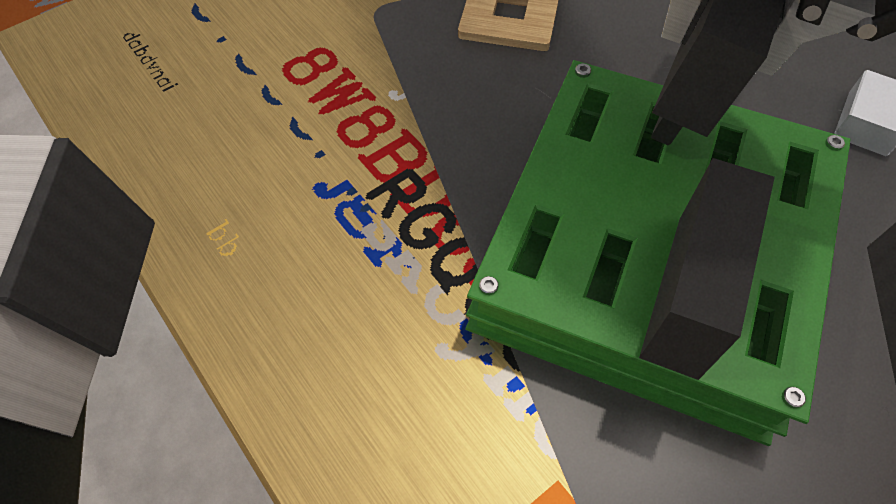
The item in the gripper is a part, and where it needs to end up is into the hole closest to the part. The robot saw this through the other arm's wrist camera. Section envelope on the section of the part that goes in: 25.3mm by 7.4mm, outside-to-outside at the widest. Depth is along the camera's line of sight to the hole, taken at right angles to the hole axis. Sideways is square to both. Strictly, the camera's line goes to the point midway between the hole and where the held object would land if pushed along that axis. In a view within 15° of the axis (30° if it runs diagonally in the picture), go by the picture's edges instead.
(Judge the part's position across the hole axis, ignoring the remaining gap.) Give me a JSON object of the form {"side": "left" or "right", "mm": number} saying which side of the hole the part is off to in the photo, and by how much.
{"side": "right", "mm": 2.2}
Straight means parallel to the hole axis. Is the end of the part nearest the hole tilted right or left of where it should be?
left
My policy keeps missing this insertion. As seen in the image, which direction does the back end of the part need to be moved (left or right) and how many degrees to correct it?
Left, 8 degrees
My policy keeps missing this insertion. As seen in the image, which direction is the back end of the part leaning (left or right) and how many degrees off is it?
Right, 8 degrees
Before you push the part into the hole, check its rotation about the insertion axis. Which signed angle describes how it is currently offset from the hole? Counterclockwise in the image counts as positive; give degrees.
-3°
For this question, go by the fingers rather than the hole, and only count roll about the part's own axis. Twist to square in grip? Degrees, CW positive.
-3°
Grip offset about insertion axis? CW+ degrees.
+3°
